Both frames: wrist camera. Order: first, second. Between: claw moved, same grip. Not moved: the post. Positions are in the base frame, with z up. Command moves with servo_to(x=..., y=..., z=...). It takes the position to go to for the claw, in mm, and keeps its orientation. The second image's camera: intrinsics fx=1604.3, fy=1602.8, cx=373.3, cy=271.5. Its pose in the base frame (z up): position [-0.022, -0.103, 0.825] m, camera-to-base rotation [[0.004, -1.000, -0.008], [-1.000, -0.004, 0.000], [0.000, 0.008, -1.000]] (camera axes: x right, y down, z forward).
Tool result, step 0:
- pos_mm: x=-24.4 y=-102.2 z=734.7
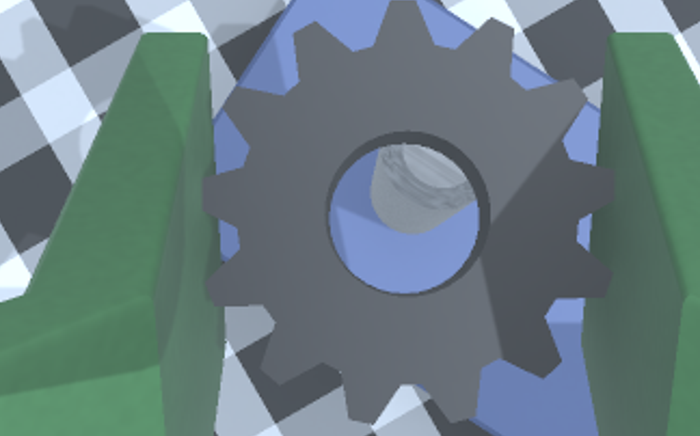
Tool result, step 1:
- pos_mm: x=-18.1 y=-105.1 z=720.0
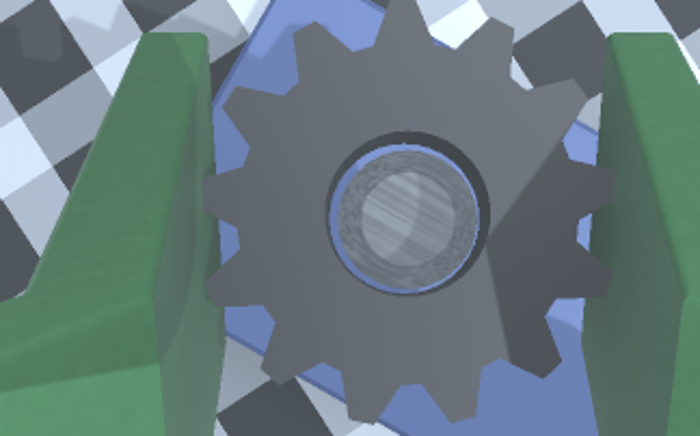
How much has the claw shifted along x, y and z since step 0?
x=6.3 y=-2.9 z=-14.7
